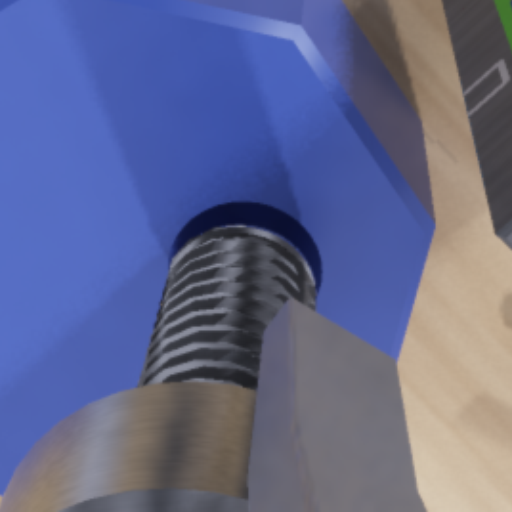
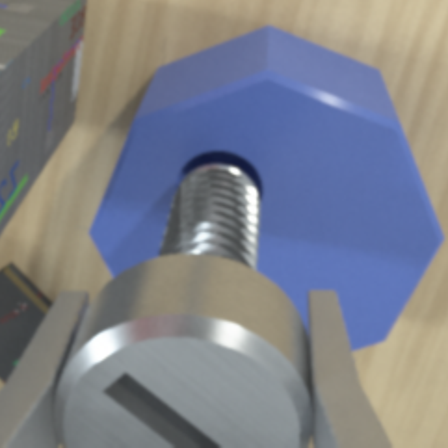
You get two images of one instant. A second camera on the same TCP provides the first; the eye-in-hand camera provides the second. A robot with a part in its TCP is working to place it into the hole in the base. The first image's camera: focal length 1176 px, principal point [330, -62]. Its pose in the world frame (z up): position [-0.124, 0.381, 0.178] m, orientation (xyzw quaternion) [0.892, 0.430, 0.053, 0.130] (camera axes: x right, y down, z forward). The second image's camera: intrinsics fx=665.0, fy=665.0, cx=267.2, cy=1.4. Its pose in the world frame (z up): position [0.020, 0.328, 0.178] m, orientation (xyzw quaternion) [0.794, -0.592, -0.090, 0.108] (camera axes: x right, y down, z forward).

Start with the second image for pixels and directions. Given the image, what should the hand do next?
It's lined up and straight, so slide it straight in.

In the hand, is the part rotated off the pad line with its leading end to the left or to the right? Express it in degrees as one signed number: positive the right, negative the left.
0
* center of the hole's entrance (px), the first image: [245, 270]
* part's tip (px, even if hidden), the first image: [241, 288]
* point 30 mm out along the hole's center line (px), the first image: [221, 422]
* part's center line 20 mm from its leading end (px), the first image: [225, 388]
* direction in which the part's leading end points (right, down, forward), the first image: [0.02, -0.28, 0.96]
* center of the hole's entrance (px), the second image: [219, 189]
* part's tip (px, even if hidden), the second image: [217, 200]
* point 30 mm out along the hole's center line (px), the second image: [206, 275]
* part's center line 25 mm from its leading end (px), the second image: [206, 274]
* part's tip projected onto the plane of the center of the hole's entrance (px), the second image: [219, 190]
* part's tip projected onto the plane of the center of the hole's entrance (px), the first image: [244, 270]
